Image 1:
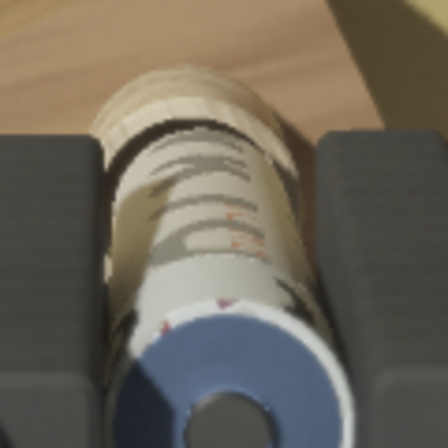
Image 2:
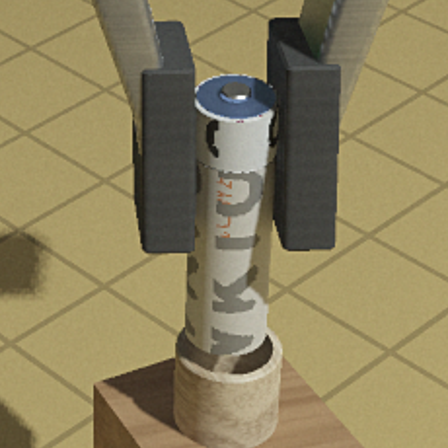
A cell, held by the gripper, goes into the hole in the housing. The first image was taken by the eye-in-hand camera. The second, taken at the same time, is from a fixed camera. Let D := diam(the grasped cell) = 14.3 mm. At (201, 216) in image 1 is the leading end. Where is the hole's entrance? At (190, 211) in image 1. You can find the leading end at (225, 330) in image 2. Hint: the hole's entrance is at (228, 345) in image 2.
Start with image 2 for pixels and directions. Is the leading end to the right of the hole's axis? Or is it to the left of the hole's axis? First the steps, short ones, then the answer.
Leading end at (225, 330), hole at (228, 345)
Gap along the axis ≈ 3.9 mm
Pushed straight in, it lands at (224, 347)
Its miss has a component of 4.1 px left
Scale that way ≈ 5.67 px/mm
Offset = 4.1 / 5.67 = 0.7 mm
Answer: left

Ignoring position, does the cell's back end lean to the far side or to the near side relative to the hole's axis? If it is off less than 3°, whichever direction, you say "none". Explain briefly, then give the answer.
Leading end at (225, 330)
50 mm back along its center line: (235, 96)
If it were straight, that would be at (235, 96)
The difference has a component of 0.0 px to the near side
At about 3.33 px/mm, that's 0.0 / 3.33 = 0.0 mm
Its back end leans asin(0.0 / 50) = 0° that way
Answer: none
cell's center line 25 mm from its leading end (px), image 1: (212, 303)
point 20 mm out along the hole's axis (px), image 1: (197, 275)
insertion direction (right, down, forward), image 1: [0.02, -0.02, 1.00]
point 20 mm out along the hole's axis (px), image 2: (232, 257)
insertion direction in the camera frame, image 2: [0.05, 0.85, 0.52]
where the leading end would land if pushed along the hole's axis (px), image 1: (200, 205)

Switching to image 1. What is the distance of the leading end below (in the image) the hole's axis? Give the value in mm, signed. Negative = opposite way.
-0.5

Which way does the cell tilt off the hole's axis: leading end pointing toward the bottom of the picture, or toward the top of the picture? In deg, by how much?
0°
